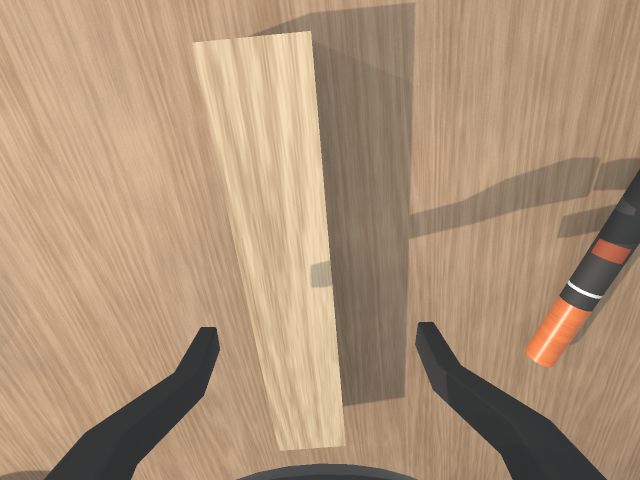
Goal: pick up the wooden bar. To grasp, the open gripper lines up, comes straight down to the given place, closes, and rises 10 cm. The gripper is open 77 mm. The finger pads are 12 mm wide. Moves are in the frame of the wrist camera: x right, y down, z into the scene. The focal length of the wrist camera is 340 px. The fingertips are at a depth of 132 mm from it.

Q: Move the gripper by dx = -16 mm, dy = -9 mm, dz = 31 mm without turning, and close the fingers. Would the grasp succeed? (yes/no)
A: yes

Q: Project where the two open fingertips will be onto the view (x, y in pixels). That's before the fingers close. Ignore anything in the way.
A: (204, 300) and (365, 297)

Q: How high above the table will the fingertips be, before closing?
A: 22 mm
